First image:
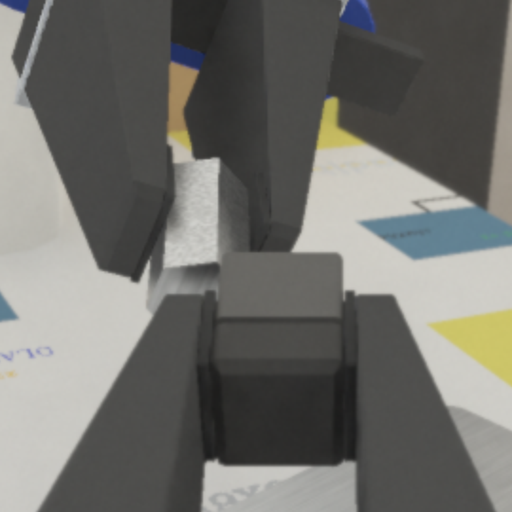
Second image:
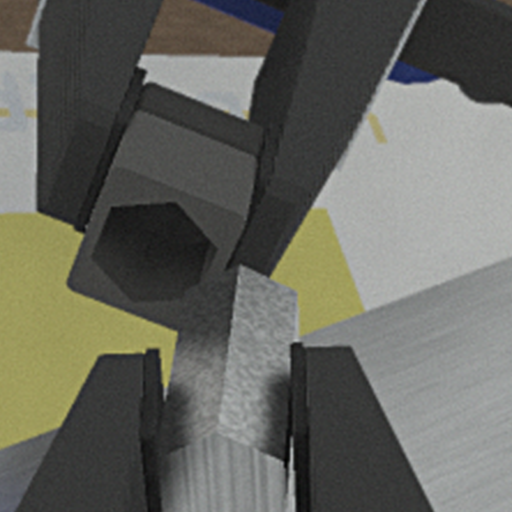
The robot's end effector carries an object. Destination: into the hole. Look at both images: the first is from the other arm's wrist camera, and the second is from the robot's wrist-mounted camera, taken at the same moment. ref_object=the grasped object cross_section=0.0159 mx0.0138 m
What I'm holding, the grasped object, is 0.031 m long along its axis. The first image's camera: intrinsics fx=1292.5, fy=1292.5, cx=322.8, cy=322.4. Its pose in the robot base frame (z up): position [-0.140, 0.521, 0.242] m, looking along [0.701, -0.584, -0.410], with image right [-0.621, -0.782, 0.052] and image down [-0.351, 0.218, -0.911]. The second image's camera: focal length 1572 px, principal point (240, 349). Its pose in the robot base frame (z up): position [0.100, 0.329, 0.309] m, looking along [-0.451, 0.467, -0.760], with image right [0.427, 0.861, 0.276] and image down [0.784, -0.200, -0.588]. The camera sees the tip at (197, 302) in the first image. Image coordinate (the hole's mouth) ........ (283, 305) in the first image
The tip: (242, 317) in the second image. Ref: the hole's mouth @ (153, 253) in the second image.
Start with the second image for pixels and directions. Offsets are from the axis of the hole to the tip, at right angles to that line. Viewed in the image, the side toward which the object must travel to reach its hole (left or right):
Left
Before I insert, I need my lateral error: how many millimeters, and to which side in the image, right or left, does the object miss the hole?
12.5 mm, right
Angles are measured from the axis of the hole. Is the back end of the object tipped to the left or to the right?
right
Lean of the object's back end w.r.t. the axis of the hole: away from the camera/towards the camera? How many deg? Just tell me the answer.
away, 2.6 degrees
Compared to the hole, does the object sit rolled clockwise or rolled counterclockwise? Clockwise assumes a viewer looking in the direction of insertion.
counterclockwise
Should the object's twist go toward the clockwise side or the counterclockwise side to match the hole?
clockwise
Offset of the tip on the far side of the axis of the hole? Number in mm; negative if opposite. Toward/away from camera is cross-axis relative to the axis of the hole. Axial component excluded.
3.8
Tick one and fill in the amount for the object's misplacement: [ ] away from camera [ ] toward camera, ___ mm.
Away from camera, 3.8 mm
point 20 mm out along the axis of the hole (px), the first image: (286, 228)
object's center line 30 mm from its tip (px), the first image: (201, 198)
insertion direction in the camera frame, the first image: [0.00, 0.63, -0.78]
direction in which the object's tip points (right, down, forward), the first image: [0.06, 0.60, -0.80]
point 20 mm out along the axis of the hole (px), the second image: (125, 345)
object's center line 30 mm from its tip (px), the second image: (222, 482)
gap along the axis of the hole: 3.2 mm
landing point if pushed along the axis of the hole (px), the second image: (245, 302)
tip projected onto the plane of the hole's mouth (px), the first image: (196, 315)
